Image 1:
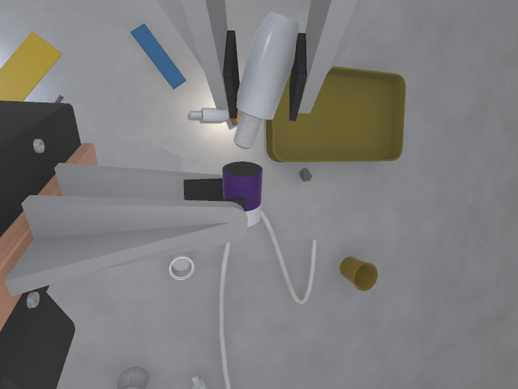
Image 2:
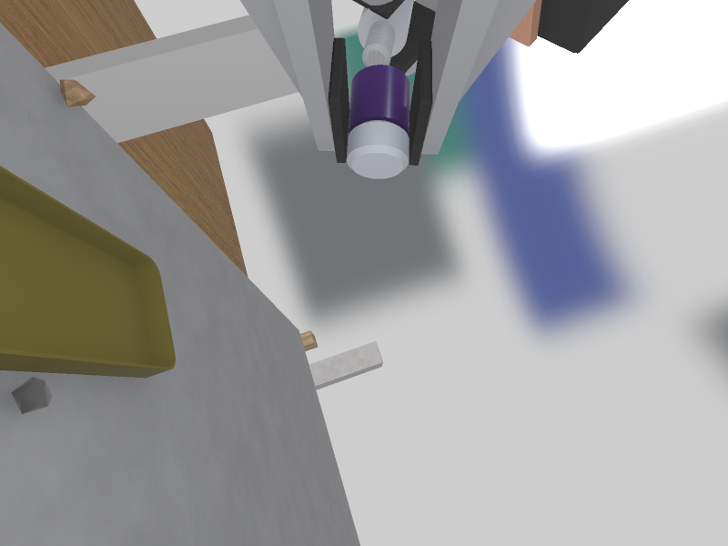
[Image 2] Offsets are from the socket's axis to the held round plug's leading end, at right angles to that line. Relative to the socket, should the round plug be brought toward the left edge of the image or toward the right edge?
It should be brought toward the right edge.
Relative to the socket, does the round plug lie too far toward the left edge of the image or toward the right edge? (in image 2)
It lies too far toward the left edge.
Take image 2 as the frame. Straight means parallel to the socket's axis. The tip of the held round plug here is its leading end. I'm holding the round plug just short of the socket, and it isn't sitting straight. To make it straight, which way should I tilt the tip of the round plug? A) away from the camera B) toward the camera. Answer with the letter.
A
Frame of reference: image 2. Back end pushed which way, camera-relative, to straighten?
Toward the camera.
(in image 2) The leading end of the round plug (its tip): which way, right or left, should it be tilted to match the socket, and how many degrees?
Right, 7°
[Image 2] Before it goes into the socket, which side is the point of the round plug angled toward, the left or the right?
It's angled toward the left.
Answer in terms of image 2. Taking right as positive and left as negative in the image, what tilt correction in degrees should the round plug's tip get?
7°
